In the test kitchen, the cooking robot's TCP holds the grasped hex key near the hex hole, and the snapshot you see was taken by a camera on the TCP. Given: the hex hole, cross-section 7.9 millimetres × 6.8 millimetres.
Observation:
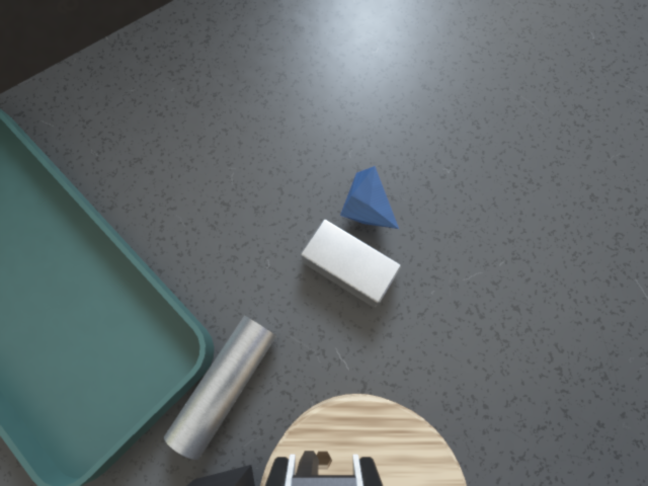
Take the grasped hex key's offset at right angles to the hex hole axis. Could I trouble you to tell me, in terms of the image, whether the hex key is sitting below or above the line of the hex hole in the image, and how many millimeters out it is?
Above, 2 mm
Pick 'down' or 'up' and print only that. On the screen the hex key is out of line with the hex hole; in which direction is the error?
up
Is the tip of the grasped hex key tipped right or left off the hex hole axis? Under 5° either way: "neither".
neither
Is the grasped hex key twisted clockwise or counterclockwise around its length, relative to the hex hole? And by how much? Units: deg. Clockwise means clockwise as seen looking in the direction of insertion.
0°
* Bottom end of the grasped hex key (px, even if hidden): (309, 459)
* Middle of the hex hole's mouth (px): (322, 460)
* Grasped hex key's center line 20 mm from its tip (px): (307, 471)
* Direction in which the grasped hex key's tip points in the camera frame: [0.00, 0.30, 0.95]
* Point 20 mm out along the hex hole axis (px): (322, 471)
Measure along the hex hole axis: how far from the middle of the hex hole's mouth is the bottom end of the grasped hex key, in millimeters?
Hard to tell from nearly end-on: roughly 1 to 21 mm. A look from the side would help.
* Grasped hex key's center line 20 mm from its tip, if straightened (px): (307, 471)
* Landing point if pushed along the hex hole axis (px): (310, 454)
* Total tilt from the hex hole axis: 0°
